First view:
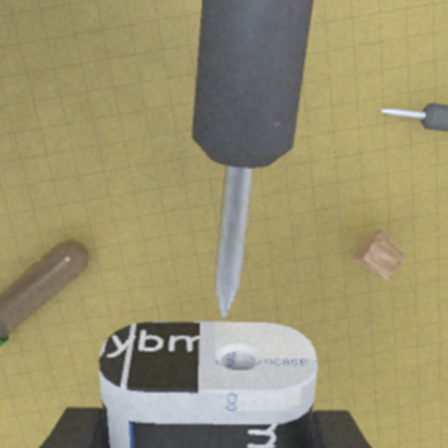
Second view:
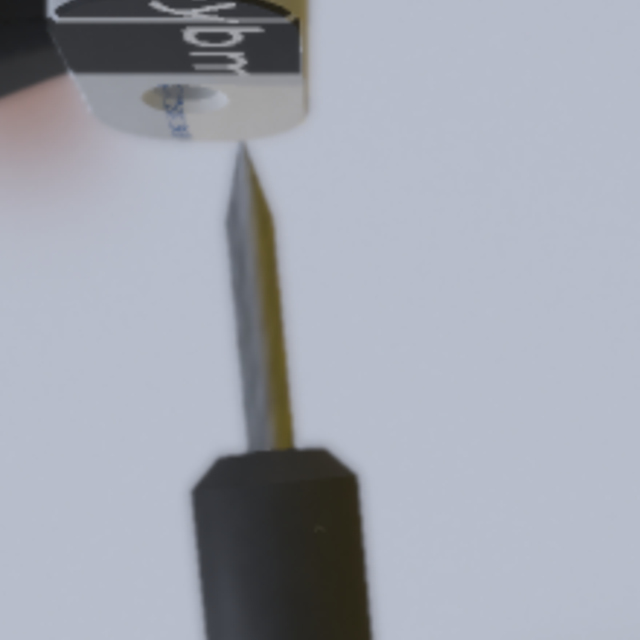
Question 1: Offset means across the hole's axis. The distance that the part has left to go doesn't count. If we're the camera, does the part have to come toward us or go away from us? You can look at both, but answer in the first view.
toward us

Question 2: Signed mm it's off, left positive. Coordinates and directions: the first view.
1.9 mm

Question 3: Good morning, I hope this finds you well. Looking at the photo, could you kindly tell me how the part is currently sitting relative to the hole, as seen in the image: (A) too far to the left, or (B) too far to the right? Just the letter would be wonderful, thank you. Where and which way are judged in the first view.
A

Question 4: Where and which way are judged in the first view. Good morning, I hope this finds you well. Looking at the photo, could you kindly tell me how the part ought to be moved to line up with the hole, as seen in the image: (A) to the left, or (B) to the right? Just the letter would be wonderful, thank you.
B

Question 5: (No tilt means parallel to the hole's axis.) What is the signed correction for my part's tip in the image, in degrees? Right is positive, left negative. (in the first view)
4°

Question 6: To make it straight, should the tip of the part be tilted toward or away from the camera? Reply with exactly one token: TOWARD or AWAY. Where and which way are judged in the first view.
AWAY
